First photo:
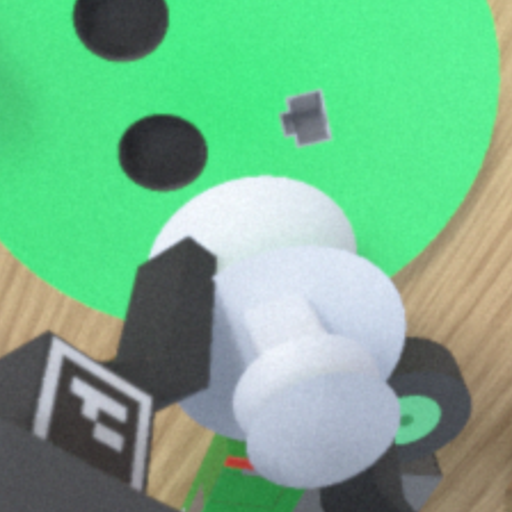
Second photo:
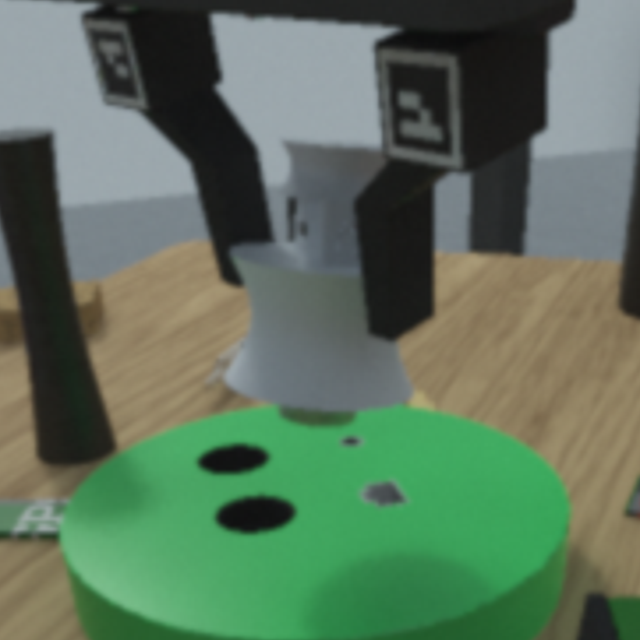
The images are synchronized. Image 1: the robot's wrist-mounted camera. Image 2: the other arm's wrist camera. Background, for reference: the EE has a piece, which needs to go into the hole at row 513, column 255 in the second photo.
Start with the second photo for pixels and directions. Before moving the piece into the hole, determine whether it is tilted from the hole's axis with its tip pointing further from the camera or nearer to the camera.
nearer
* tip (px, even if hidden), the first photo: (246, 253)

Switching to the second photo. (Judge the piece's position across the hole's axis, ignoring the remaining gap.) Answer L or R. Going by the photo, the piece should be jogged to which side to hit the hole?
L

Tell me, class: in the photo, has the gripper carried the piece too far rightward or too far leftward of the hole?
It has carried it too far rightward.
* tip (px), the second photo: (316, 415)
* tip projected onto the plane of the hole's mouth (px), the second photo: (321, 526)
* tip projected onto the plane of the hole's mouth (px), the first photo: (235, 181)
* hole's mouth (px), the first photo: (162, 153)

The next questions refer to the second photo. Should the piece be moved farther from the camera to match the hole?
Yes

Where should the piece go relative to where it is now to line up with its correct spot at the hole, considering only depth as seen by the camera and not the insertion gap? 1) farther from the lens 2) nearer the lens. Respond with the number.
1
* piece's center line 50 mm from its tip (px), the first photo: (316, 414)

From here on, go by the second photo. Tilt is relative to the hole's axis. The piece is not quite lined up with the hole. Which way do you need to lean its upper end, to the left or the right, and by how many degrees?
To the left, 8°
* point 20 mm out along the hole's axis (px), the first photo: (162, 202)
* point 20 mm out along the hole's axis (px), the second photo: (248, 438)

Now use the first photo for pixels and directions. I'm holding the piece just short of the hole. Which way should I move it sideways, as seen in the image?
Left.

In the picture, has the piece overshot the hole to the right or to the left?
It has overshot to the right.
